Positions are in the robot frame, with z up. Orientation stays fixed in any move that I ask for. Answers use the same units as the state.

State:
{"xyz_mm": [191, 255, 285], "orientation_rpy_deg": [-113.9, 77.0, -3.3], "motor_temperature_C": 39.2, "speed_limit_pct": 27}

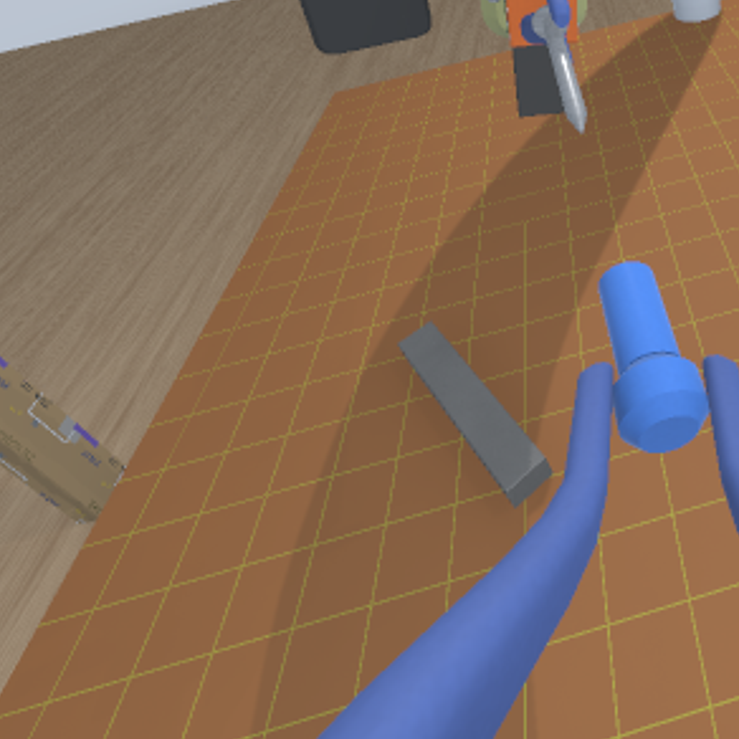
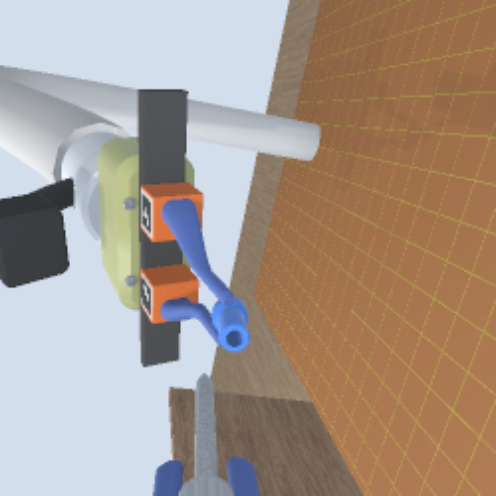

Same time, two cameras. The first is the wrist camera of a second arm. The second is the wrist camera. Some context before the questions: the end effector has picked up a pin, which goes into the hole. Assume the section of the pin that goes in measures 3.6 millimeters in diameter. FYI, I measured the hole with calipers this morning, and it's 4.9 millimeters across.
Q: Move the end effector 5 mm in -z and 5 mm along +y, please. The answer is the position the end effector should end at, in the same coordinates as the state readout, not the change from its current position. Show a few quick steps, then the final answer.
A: Now at [191, 255, 285]
Move by [0, 5, -5]
x: 191 + 0 = 191
y: 255 + 5 = 260
z: 285 - 5 = 280
=> [191, 260, 280]
